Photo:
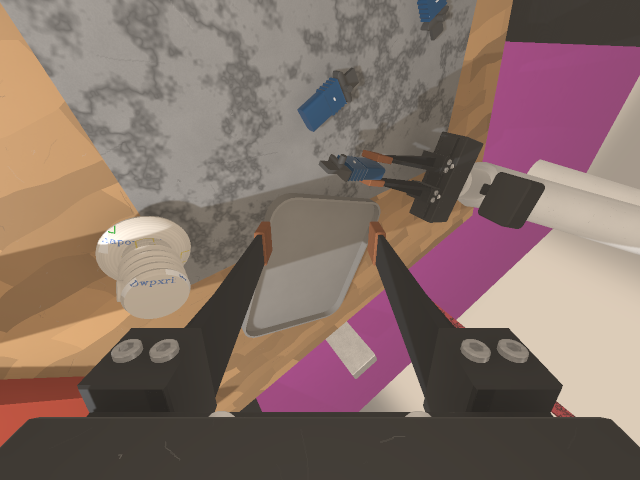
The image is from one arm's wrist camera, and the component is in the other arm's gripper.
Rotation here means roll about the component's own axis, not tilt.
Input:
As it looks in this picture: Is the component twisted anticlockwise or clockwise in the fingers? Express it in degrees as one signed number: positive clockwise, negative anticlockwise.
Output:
15
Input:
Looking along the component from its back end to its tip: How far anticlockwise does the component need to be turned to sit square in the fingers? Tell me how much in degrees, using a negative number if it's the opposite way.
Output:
-15
